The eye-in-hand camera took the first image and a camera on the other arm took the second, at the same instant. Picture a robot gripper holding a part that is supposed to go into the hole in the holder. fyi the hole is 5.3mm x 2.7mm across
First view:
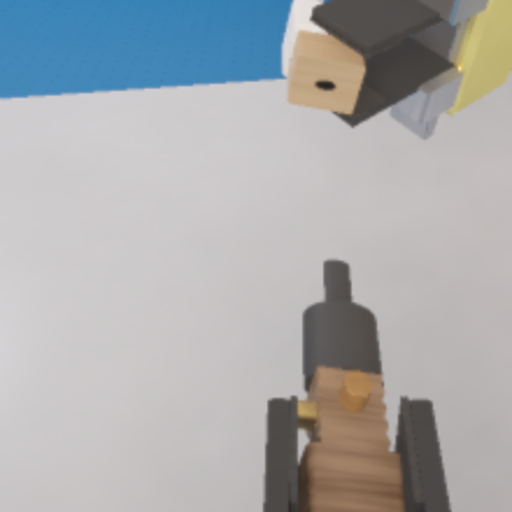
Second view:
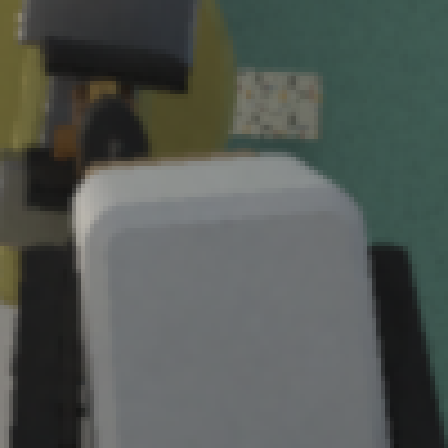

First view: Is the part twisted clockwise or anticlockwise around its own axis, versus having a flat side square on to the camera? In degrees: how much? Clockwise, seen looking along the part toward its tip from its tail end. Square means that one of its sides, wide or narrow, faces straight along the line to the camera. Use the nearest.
Hard to tell from this view: probably between 37° clockwise and 3° clockwise. I'd look again from closer, or from another side.
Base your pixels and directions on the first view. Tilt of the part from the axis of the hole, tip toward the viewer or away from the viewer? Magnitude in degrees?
0°
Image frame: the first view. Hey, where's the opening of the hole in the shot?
[325, 85]
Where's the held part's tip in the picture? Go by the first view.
[336, 264]
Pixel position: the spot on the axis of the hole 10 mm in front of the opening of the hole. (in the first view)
[326, 107]
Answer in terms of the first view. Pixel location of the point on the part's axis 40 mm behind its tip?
[349, 479]
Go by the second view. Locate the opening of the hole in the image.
[181, 271]
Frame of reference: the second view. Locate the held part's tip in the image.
[123, 167]
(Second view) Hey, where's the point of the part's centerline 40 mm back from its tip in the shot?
[102, 130]
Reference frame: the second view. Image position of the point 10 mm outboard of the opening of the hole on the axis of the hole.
[168, 248]
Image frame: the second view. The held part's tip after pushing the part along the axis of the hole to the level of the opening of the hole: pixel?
[180, 271]
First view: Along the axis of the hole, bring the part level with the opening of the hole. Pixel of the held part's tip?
[325, 85]
